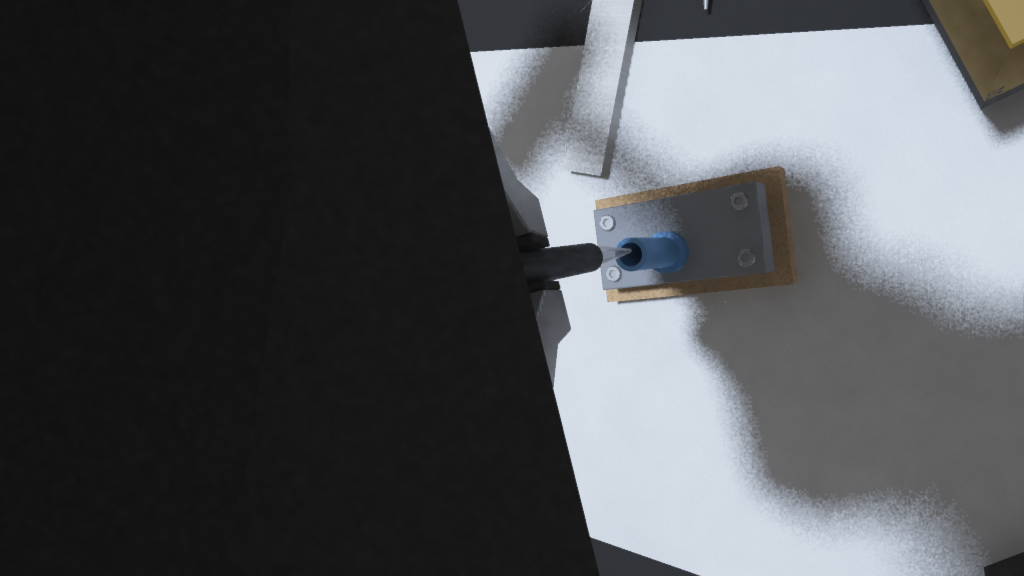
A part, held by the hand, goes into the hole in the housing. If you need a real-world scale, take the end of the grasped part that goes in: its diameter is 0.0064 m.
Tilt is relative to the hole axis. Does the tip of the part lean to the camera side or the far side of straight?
It leans to the far side, by 2°.
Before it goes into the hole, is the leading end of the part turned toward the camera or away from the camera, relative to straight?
away
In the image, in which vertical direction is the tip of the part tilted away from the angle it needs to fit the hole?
Up
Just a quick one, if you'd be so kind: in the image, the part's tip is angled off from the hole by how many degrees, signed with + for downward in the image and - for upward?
-2°
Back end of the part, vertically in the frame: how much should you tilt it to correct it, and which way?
2°, up
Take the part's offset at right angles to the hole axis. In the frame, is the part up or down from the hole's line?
It's up from the line in the frame.
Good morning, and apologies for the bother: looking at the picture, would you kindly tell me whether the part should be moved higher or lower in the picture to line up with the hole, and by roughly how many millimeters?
Lower, by 1 mm
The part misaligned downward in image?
No
